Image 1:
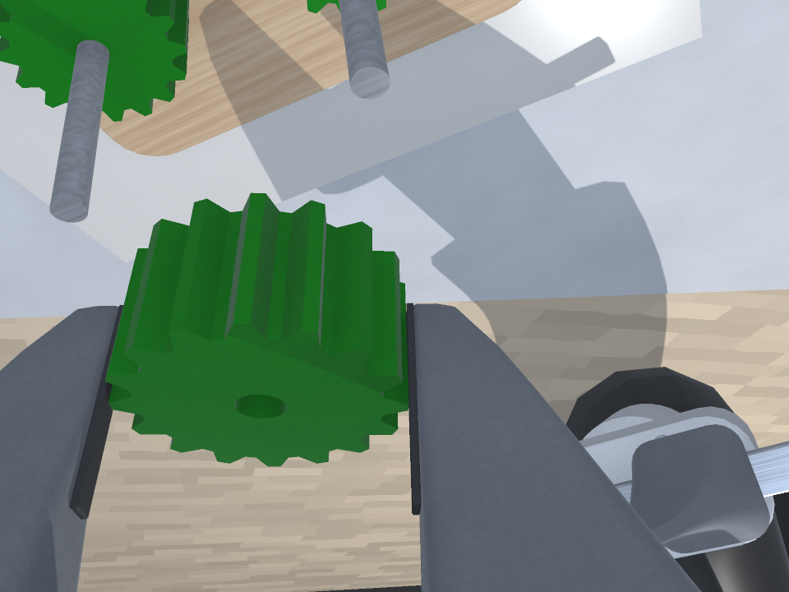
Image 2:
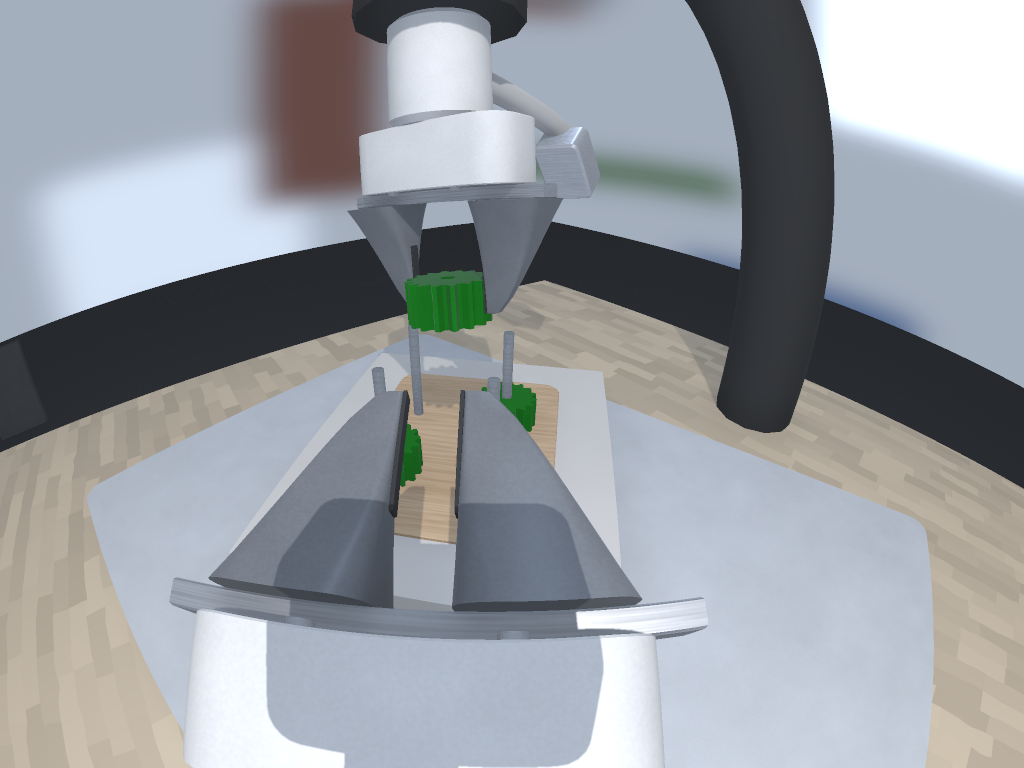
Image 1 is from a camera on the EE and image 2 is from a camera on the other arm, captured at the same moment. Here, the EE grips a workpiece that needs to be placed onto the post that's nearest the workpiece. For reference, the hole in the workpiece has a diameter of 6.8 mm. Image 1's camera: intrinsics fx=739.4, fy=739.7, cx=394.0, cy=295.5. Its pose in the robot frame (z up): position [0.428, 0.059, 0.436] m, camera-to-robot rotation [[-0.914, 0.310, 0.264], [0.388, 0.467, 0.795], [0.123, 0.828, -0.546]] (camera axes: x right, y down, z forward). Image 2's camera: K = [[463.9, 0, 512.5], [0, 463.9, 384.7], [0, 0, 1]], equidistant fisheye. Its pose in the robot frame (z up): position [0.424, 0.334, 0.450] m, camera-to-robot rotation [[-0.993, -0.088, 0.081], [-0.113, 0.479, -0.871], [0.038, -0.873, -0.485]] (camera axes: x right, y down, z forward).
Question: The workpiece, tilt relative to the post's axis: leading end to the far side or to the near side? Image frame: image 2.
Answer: near side
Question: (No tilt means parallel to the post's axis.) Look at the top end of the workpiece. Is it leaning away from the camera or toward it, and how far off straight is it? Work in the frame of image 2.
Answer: Away from the camera, 6 degrees
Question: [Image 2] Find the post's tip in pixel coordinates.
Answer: (493, 379)
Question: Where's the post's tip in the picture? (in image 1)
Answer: (370, 83)
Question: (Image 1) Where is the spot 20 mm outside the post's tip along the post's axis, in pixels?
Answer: (384, 175)
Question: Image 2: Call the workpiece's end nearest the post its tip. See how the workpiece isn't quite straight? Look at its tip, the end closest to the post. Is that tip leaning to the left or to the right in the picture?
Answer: Right
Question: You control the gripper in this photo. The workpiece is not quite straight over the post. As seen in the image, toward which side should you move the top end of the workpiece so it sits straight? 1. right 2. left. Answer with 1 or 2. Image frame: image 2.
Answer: 1
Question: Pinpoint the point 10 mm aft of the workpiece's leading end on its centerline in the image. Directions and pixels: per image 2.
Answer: (449, 299)
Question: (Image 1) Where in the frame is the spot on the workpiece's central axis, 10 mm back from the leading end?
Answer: (267, 343)
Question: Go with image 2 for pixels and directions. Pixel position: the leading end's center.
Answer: (450, 320)
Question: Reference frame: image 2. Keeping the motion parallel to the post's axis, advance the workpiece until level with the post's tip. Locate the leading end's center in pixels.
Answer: (452, 378)
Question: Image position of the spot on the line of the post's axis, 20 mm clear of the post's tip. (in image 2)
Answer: (494, 342)
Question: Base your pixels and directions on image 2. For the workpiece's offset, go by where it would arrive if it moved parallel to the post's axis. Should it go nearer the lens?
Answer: Yes
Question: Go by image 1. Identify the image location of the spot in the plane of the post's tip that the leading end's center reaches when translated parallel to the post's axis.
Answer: (266, 138)
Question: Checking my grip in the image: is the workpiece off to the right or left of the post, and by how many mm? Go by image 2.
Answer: Left, 20.5 mm
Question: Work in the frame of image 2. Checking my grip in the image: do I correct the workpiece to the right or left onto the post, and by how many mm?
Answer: Right, 20.5 mm
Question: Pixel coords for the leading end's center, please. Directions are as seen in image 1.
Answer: (272, 285)
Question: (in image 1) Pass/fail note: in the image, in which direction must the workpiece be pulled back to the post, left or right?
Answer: Right
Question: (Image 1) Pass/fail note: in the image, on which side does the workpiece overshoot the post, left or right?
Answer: Left
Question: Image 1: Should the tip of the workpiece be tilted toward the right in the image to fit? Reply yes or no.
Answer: no
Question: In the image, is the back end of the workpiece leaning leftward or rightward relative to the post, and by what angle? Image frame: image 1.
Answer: Leftward, 6°
